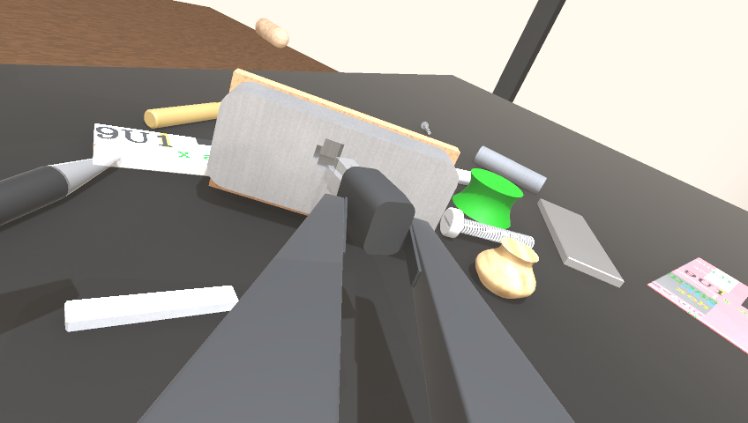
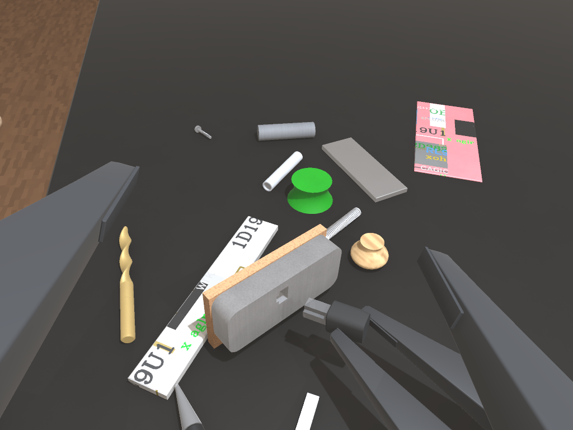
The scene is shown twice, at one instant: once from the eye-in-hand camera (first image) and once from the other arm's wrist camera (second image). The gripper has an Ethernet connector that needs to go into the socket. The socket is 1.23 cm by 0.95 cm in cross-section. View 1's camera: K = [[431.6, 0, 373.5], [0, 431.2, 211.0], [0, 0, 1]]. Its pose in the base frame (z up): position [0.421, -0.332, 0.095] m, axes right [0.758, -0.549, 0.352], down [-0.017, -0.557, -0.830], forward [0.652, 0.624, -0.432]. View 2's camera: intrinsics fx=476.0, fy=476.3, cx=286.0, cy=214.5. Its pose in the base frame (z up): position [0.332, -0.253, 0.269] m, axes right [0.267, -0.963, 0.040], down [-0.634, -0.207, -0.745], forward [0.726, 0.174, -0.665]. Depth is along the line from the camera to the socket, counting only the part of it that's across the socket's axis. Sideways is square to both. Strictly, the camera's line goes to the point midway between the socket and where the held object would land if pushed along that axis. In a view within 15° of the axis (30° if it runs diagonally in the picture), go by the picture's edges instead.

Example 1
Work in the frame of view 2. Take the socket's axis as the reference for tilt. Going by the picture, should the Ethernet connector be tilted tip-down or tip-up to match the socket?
tip-up
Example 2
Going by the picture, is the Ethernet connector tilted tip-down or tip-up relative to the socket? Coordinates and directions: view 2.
tip-down
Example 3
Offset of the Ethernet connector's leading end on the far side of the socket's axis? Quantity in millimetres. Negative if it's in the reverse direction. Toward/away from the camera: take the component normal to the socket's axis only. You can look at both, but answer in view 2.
0.4
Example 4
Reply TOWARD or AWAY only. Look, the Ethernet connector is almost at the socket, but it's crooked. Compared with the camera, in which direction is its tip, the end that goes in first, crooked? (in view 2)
TOWARD
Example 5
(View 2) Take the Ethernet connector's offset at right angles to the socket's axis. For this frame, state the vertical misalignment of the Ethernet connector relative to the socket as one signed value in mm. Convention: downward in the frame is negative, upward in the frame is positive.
+4.1 mm
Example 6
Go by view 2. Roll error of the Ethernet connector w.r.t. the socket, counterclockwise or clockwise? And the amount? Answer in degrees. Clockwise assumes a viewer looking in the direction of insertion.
Counterclockwise, 2°
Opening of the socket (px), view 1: (329, 156)
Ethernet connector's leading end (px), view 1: (339, 173)
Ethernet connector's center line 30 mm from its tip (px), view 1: (377, 216)
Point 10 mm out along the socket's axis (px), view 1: (328, 166)
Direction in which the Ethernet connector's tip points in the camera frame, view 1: [-0.43, -0.48, 0.77]
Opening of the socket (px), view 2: (283, 295)
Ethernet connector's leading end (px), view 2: (306, 307)
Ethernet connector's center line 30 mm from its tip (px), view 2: (354, 324)
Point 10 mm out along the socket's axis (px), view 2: (294, 305)
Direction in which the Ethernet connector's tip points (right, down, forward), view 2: [-0.90, -0.25, 0.36]
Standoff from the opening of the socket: 16.8 mm
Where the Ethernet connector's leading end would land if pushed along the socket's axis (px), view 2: (288, 290)
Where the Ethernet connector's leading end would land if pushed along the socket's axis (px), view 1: (340, 155)
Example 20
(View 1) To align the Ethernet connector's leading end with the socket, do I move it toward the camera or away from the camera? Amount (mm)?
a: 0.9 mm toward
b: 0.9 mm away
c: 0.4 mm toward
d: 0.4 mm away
b
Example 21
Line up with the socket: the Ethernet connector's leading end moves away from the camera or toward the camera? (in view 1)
Away
